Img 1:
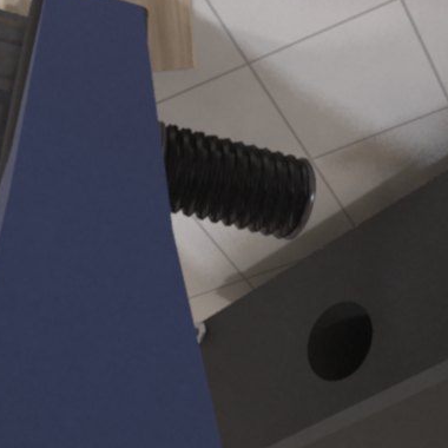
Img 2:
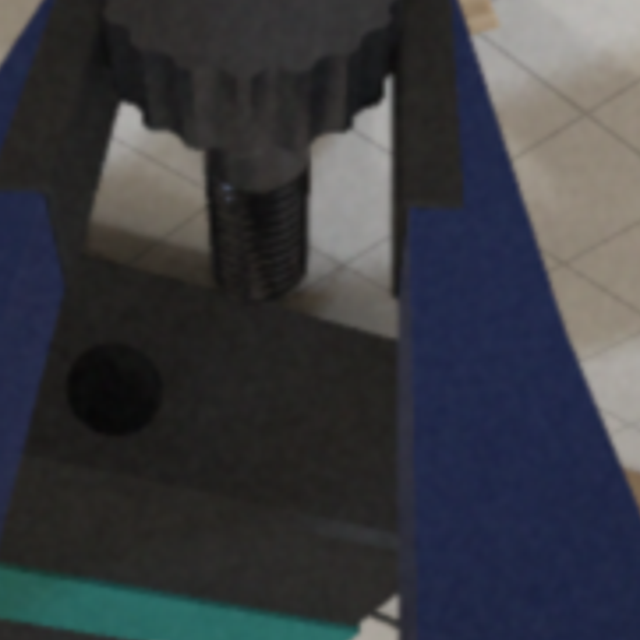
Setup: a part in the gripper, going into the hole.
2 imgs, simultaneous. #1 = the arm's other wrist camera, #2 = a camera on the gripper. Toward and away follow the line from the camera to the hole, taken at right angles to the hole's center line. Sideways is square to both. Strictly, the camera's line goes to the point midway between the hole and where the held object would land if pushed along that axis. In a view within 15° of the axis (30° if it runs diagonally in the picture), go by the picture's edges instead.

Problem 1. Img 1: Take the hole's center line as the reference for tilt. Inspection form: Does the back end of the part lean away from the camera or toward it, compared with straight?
The back end leans 15° away from the camera.
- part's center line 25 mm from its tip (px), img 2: (257, 167)
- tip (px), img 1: (297, 199)
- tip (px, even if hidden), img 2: (260, 267)
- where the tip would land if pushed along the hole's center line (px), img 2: (206, 344)
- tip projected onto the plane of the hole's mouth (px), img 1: (384, 257)
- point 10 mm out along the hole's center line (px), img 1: (305, 320)
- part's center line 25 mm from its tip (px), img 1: (171, 168)
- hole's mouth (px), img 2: (115, 388)
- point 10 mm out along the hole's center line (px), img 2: (133, 359)
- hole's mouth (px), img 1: (338, 340)

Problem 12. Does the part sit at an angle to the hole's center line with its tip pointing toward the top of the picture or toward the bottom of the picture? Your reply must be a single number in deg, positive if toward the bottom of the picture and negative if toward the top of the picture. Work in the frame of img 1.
-17

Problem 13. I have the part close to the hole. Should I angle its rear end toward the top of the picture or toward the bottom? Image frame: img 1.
Top

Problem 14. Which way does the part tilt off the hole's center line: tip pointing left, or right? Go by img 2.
right
